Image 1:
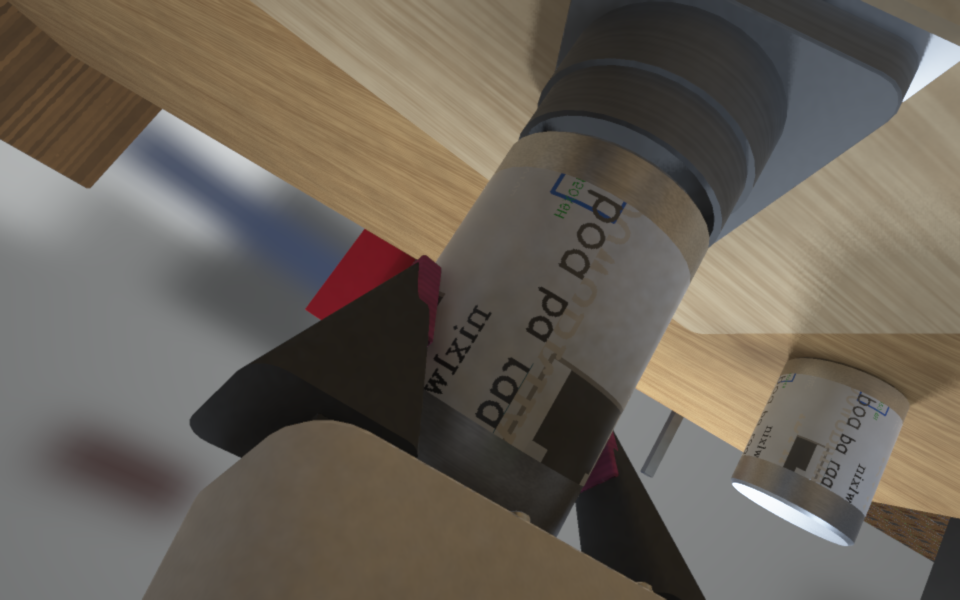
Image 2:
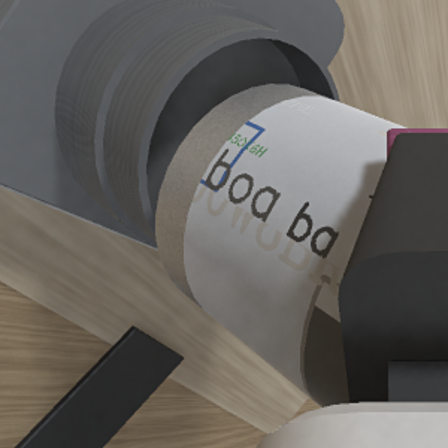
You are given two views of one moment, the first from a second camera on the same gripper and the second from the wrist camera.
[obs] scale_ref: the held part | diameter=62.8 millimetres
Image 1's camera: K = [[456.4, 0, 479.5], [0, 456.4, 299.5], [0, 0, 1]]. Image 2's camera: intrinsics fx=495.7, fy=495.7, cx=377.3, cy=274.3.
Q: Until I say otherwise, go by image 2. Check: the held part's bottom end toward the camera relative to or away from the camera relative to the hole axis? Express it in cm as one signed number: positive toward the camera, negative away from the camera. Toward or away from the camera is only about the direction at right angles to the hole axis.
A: 0.0
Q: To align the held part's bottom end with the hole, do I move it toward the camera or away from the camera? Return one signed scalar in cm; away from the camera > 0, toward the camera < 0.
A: 0.0
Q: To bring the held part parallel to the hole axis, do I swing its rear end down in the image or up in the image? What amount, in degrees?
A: down, 0.7 deg
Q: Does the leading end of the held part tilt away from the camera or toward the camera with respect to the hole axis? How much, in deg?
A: away, 0.9 deg
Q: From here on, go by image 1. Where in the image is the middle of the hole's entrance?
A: [609, 195]
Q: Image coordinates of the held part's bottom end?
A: [601, 205]
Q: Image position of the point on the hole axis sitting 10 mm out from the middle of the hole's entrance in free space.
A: [594, 219]
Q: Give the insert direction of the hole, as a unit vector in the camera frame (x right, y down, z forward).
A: [0.54, -0.82, 0.20]
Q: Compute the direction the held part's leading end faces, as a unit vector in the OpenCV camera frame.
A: [0.52, -0.83, 0.19]
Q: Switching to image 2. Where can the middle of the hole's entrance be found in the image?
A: [257, 162]
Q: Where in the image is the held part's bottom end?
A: [262, 202]
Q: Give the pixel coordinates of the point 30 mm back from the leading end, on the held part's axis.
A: [341, 249]
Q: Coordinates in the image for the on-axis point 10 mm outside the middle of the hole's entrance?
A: [281, 175]
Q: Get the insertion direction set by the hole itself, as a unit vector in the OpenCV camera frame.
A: [-0.75, -0.46, 0.47]
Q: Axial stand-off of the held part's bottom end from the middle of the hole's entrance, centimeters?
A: 0.9 cm
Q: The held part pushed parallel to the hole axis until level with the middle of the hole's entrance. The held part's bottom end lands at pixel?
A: [240, 189]
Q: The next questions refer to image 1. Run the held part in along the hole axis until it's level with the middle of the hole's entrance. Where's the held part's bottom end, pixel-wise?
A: [616, 181]
